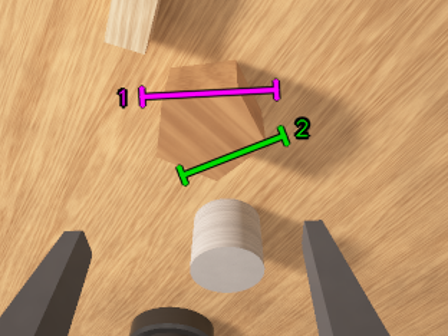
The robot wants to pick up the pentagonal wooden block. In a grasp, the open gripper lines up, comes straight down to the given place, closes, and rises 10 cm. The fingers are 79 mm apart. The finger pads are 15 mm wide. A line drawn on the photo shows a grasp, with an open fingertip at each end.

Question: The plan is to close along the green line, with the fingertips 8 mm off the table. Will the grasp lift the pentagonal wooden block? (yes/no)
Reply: no
